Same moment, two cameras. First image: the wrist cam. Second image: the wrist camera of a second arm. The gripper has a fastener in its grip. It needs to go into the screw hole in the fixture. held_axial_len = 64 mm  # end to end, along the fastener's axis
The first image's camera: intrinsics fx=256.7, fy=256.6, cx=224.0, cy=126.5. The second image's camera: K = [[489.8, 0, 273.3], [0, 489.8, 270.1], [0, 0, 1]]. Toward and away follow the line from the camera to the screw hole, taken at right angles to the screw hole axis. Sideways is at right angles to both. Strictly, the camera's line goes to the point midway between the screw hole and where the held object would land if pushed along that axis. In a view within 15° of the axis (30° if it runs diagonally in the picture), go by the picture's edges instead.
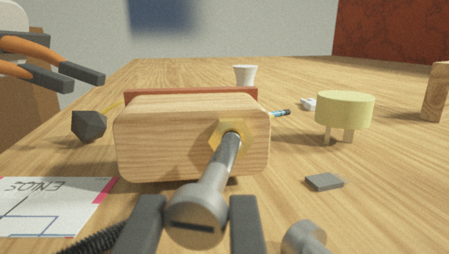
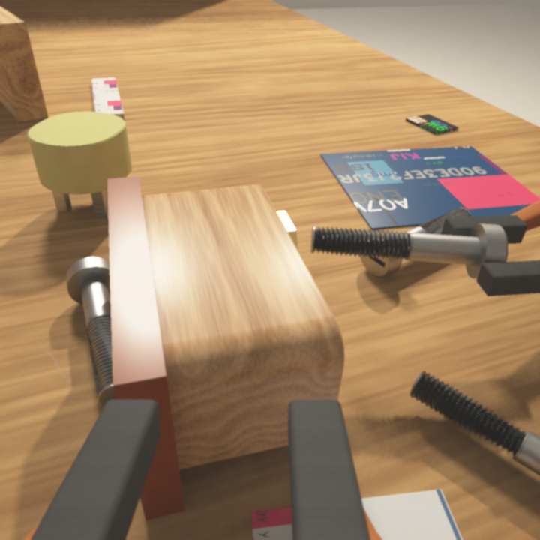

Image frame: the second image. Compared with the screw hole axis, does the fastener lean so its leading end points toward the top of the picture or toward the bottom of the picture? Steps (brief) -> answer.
Leading end at [311, 239]
50 mm back along its center line: [456, 249]
If it were straight, that would be at [438, 223]
The difference has a component of 27.3 px toward the bottom of the picture
At about 2.79 px/mm, that's 27.3 / 2.79 = 9.8 mm
Its rear end leans asin(9.8 / 50) = 11° that way, so its leading end points toward the top of the picture
So: up
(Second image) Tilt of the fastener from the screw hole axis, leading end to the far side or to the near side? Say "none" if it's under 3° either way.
far side
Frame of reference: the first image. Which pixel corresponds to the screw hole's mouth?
[231, 140]
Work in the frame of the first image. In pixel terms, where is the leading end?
[231, 140]
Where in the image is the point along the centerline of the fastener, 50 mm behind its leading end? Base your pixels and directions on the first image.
[205, 197]
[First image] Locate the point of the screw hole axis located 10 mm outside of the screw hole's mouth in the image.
[234, 148]
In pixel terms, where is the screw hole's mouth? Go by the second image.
[288, 247]
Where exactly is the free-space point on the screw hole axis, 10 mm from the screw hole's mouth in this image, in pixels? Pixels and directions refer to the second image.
[315, 244]
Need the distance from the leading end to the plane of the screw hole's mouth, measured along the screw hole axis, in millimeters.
7.8 mm
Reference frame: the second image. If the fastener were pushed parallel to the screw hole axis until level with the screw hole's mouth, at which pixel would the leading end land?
[290, 242]
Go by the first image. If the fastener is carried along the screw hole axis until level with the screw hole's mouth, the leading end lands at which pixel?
[229, 135]
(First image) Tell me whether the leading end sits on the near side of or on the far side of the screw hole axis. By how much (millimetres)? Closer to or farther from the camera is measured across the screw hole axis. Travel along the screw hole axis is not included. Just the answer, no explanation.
near side, 3.4 mm
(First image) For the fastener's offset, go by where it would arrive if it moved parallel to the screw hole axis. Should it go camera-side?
No.
